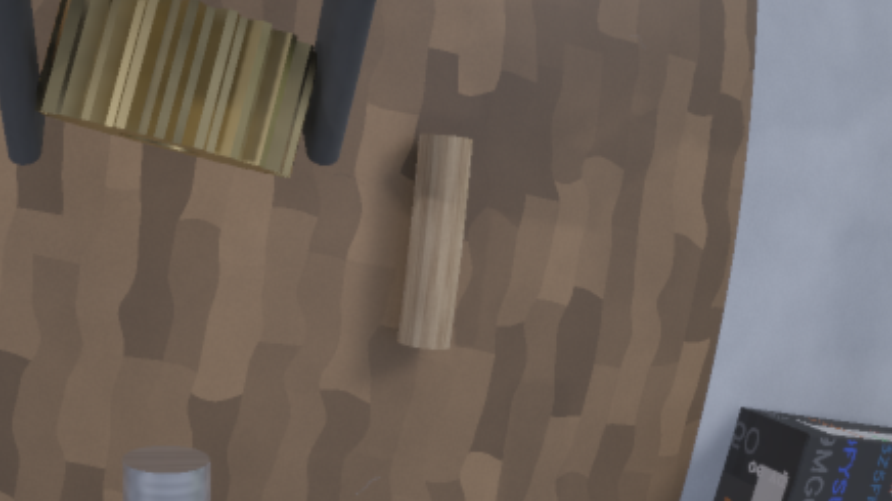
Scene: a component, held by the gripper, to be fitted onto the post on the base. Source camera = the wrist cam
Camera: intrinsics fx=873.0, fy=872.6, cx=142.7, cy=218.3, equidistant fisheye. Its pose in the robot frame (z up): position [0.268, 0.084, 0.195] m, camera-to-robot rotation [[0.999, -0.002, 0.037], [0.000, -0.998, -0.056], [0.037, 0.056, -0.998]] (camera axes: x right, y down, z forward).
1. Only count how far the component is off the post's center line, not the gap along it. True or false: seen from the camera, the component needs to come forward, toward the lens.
True

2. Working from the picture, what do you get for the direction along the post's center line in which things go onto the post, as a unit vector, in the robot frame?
[0.00, -1.00, 0.00]
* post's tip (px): (166, 458)

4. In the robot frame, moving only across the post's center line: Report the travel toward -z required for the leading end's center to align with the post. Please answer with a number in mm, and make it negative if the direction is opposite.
-12.3
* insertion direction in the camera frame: [0.00, 1.00, 0.06]
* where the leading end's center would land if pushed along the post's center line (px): (160, 430)
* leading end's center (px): (160, 143)
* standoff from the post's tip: 40.1 mm
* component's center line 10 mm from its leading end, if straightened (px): (160, 70)

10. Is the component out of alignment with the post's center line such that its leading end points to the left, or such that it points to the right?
left

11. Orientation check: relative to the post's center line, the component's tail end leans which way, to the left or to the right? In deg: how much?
15 deg right
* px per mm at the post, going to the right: 7.9
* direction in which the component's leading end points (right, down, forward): [-0.25, 0.97, 0.05]
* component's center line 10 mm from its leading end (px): (179, 73)

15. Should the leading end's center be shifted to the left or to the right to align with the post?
right

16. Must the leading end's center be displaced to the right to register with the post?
yes
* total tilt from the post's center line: 15 deg
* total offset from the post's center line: 12.3 mm
